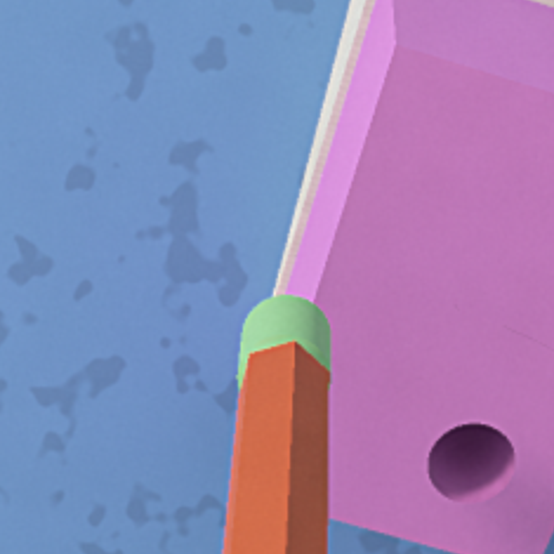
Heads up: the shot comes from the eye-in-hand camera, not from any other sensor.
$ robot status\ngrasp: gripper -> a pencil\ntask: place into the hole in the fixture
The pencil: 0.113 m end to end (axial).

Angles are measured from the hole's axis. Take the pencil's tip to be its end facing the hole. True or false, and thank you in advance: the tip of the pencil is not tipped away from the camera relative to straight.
True
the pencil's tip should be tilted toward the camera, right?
no
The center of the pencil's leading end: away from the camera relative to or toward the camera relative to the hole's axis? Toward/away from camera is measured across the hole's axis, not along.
Toward
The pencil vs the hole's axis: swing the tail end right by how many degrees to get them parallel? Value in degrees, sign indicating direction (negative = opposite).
0
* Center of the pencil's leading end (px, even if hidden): (286, 333)
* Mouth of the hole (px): (471, 463)
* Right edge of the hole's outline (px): (515, 461)
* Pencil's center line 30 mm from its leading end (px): (278, 480)
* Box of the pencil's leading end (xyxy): [252, 300, 320, 365]
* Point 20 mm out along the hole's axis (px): (482, 552)
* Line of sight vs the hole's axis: 26 deg
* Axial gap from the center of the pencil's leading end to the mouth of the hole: 10.3 mm
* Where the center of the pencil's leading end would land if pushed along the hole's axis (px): (290, 295)
